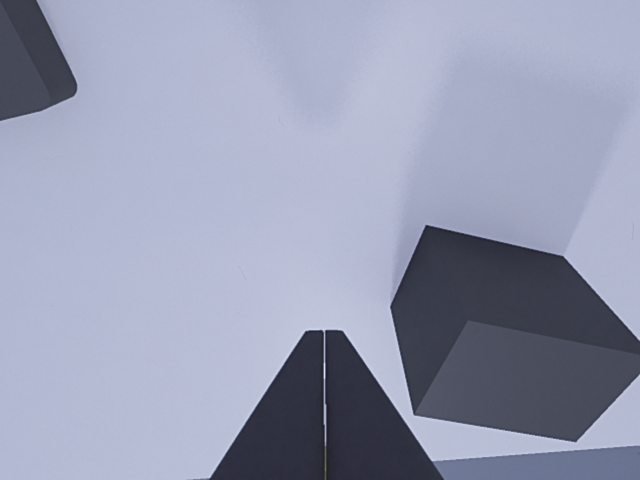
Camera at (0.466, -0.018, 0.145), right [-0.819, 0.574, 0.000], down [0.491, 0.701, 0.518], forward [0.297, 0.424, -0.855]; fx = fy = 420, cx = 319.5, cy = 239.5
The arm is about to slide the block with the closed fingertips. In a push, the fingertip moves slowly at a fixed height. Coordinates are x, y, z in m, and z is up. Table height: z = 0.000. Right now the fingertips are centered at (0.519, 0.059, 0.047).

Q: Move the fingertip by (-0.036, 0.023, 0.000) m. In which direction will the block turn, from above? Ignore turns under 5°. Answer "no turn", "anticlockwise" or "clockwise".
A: clockwise

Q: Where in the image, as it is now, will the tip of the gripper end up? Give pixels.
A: (460, 329)
